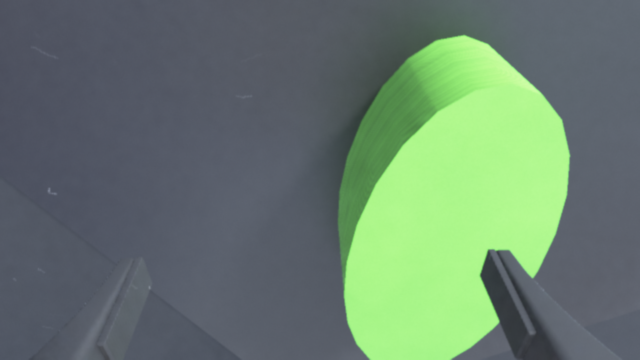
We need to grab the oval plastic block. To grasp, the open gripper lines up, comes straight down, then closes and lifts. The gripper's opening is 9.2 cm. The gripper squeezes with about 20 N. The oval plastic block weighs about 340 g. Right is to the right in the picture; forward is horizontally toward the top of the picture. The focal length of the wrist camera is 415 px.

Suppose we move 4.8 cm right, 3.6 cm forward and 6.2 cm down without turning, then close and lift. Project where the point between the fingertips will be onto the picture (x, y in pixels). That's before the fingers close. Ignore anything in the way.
(451, 57)

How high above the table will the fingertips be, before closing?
1.2 cm

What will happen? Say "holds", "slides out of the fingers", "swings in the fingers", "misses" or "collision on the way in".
slides out of the fingers
